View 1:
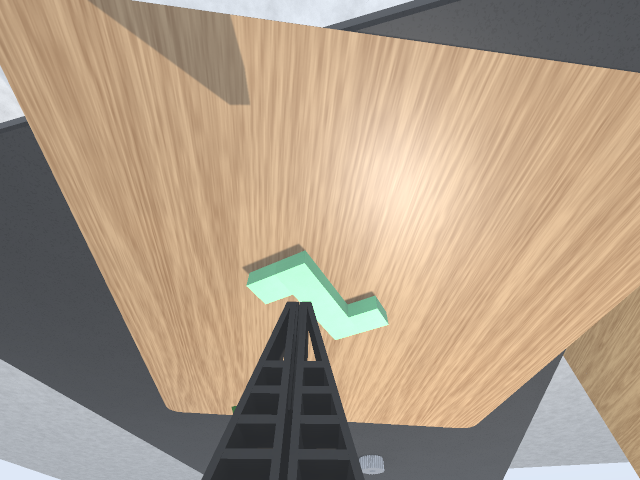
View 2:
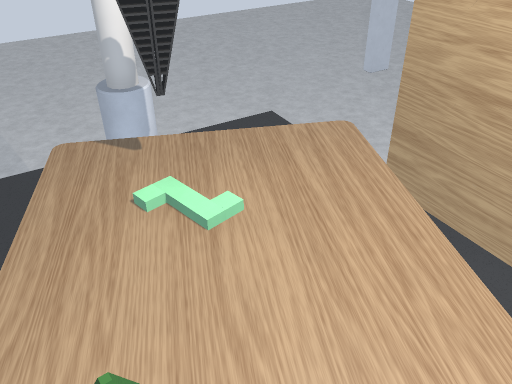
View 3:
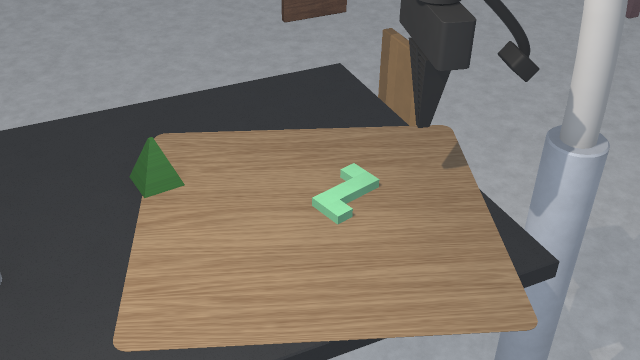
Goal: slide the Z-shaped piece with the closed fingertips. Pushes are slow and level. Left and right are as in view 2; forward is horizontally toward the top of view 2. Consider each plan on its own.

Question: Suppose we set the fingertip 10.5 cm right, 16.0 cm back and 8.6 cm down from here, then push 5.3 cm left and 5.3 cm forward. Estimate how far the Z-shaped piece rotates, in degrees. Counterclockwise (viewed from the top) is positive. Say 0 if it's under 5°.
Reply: 0

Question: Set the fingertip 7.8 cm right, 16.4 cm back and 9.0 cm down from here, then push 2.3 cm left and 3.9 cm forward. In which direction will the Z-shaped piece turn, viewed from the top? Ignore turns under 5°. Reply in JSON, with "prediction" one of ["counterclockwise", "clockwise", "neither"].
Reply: {"prediction": "neither"}

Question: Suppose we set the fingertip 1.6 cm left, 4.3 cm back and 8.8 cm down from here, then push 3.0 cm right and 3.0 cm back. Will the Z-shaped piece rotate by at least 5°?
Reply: No.
